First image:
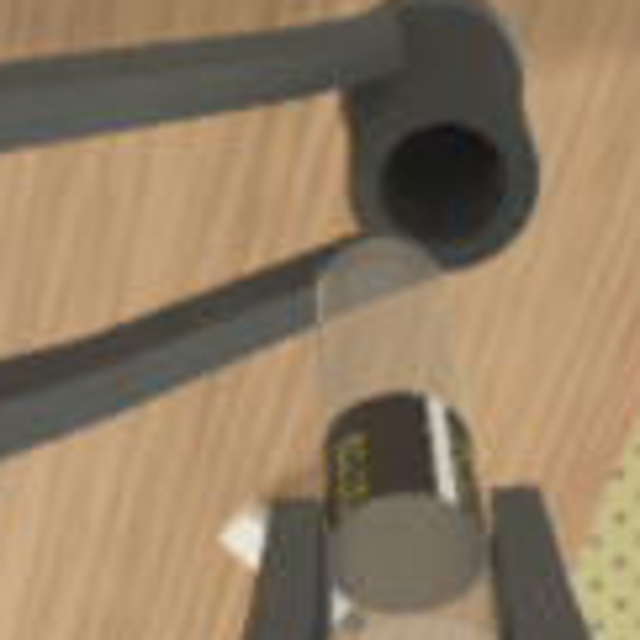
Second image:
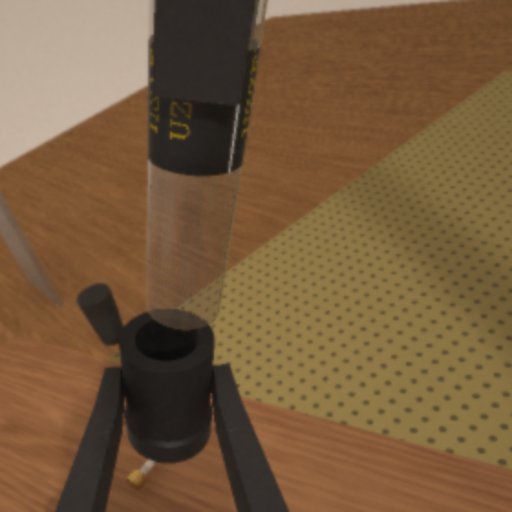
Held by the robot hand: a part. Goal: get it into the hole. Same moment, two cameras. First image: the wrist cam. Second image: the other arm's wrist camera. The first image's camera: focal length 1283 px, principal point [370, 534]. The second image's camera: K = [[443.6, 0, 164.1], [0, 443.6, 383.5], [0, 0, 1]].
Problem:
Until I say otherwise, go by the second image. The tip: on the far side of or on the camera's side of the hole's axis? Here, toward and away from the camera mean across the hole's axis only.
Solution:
Camera's side

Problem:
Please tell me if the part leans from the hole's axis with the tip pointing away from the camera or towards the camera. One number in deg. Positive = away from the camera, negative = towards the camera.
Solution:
-1.2

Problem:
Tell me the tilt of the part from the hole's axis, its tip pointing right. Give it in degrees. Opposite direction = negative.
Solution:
-3.3

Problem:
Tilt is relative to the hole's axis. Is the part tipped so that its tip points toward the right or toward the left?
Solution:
Its tip points toward the left.

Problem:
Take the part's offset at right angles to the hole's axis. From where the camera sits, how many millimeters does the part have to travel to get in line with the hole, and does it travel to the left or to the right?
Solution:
5 mm, to the left

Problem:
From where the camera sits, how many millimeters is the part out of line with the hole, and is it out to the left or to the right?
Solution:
5 mm, to the right
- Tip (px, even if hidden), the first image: [380, 293]
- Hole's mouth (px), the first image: [443, 185]
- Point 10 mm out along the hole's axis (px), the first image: [446, 211]
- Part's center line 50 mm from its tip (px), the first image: [399, 488]
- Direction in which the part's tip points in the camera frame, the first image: [-0.05, -0.67, 0.74]
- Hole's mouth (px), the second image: [166, 338]
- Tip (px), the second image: [183, 308]
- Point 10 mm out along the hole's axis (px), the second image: [166, 316]
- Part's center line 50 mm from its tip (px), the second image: [198, 120]
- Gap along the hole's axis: 2.3 cm
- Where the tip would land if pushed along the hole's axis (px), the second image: [182, 364]
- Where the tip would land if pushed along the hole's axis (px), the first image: [378, 229]

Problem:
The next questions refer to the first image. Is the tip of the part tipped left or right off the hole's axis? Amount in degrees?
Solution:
Left, 1.6°

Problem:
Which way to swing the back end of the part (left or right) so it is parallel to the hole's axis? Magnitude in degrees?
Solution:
Left, 1.6°
